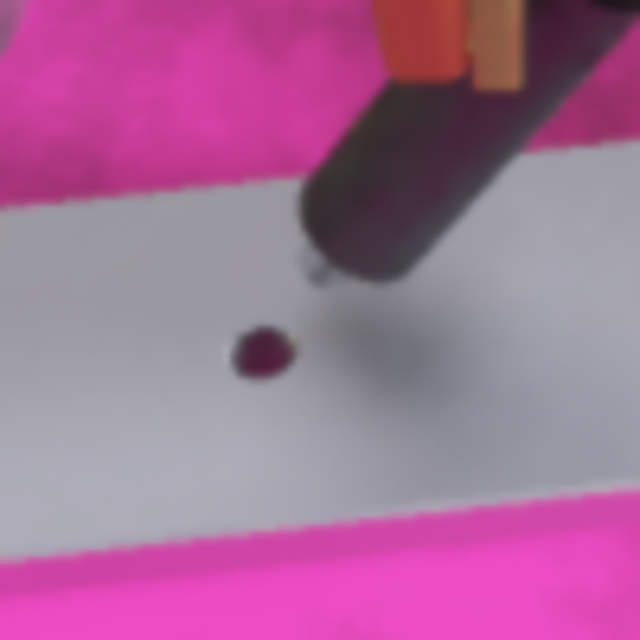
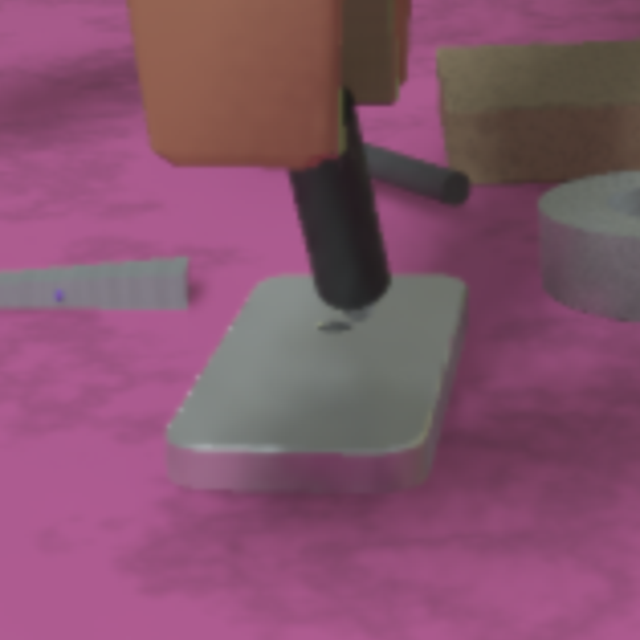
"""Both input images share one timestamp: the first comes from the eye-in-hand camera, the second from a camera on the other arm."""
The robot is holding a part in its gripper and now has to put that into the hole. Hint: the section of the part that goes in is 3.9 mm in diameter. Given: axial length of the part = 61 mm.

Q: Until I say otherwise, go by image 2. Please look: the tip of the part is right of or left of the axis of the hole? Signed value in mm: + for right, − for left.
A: 3
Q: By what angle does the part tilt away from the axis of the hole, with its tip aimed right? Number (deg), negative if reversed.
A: 7
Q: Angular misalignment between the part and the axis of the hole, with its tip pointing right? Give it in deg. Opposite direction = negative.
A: 7
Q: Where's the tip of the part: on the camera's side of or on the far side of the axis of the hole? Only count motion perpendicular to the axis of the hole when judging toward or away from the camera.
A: Camera's side
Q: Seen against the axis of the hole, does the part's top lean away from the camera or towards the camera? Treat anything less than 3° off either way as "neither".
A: Towards
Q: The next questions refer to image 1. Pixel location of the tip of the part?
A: (323, 266)
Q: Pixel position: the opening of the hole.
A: (262, 351)
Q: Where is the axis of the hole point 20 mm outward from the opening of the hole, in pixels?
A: (217, 150)
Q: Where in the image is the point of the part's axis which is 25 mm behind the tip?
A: (524, 33)
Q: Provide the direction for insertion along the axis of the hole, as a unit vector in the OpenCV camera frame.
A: [0.03, 0.68, 0.73]
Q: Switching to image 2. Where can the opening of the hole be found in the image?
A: (334, 326)
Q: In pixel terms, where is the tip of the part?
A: (359, 309)
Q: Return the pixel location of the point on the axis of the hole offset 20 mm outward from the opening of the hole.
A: (326, 160)
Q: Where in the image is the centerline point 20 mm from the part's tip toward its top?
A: (332, 191)
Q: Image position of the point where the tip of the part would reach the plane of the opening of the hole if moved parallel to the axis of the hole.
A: (360, 337)
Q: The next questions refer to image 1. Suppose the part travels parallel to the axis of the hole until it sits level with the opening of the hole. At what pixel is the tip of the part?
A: (329, 298)
